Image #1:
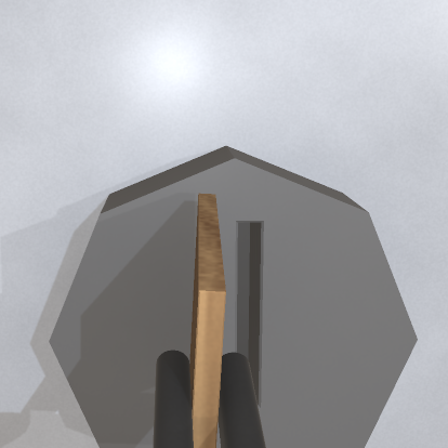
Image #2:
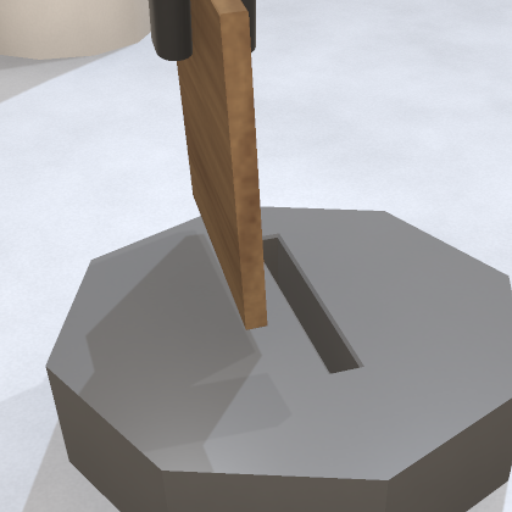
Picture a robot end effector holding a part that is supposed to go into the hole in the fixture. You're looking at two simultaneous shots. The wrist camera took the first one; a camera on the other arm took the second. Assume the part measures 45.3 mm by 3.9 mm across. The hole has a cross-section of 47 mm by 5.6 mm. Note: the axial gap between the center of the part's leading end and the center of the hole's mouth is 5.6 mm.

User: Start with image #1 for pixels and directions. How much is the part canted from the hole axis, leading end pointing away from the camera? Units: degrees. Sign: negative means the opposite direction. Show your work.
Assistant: Leading end at [201, 287]
50 mm back along its center line: [204, 420]
If it were straight, that would be at [217, 403]
The difference has a component of 14.6 px away from the camera
At about 6.05 px/mm, that's 14.6 / 6.05 = 2.4 mm
Its rear end leans asin(2.4 / 50) = 3° that way, so its leading end points towards the camera
Answer: -3

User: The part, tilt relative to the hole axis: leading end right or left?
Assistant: Right

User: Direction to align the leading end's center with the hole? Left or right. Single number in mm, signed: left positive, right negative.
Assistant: -9.3

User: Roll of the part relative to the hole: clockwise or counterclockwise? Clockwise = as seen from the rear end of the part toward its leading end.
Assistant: Clockwise

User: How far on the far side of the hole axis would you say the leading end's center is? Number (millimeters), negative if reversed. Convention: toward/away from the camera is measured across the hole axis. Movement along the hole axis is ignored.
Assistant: -12.0
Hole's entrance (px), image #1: [248, 316]
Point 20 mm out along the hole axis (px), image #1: [260, 354]
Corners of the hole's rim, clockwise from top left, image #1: [238, 223], [261, 223], [258, 406], [236, 406]
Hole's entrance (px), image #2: [301, 296]
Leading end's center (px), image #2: [227, 256]
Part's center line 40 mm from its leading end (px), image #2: [206, 42]
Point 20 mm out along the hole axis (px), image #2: [301, 200]
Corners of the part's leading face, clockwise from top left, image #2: [193, 196], [211, 193], [267, 326], [246, 330]
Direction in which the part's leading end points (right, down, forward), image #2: [0.00, 0.67, 0.75]
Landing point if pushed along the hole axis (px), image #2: [228, 281]
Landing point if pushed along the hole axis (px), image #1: [200, 279]

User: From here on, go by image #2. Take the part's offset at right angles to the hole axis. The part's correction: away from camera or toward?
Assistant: Toward the camera.

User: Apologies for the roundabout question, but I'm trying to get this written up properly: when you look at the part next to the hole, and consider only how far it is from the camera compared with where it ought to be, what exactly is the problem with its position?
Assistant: It's too far from the camera
